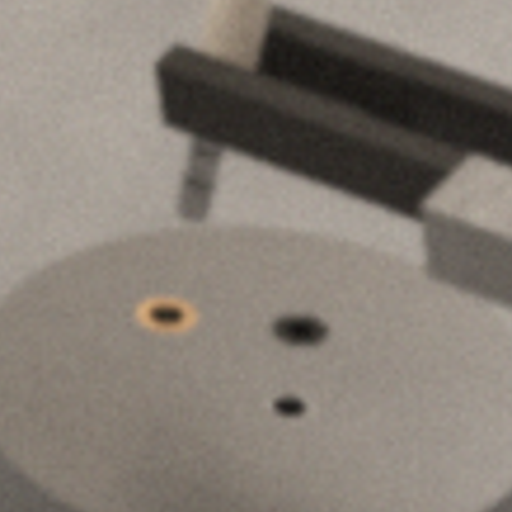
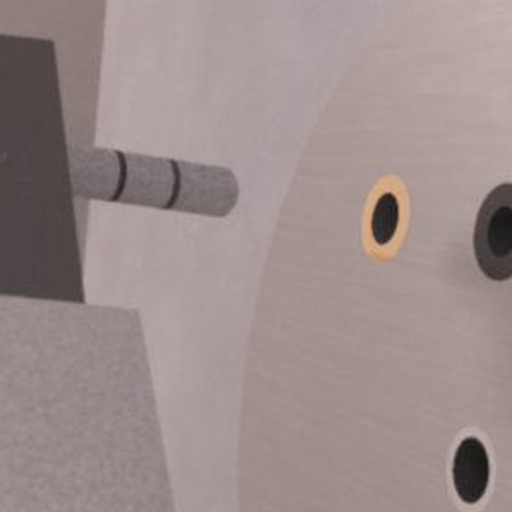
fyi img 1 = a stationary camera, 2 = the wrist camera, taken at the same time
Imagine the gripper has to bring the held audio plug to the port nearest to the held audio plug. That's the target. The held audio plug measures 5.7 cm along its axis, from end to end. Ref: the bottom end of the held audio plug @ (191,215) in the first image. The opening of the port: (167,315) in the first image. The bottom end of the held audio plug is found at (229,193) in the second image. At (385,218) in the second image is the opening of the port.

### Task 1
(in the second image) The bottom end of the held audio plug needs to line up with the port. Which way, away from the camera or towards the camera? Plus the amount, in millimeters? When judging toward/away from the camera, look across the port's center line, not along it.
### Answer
4 mm away

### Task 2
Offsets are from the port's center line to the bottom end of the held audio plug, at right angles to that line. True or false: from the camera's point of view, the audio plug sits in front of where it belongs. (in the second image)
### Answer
True

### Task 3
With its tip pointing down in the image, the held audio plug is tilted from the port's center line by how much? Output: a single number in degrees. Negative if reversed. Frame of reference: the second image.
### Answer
-4

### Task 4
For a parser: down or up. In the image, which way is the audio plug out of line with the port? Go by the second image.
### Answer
down

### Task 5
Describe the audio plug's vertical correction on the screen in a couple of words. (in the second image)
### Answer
Move it up

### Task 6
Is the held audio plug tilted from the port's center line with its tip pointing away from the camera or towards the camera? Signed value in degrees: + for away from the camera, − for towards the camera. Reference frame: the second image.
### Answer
8

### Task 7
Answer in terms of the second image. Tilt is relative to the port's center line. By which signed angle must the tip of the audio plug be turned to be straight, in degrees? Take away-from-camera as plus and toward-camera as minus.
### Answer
-8°
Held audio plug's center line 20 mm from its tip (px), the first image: (210,131)
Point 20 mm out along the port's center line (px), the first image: (172,227)
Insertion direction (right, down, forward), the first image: [-0.12, 0.75, 0.65]
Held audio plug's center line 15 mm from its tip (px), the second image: (125,177)
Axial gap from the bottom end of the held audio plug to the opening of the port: 24 mm
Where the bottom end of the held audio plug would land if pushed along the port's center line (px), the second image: (397,233)
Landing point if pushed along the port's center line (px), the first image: (184,322)
